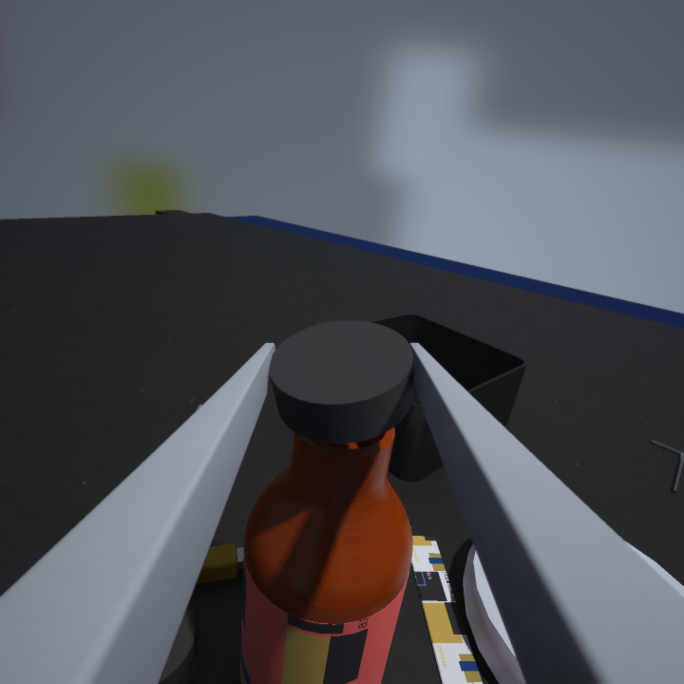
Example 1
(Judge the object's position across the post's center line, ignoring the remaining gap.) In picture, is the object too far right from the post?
No
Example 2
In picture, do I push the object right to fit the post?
Yes
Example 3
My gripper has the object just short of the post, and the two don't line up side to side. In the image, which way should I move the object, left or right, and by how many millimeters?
Right, 1.4 mm
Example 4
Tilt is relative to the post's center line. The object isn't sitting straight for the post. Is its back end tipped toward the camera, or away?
Toward
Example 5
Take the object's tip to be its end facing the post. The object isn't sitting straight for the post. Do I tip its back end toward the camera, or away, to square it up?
Away
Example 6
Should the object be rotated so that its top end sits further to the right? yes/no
yes
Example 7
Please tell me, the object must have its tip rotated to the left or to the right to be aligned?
To the left.
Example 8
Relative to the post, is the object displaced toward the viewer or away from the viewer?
Toward the viewer
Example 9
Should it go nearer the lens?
No
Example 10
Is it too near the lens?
Yes
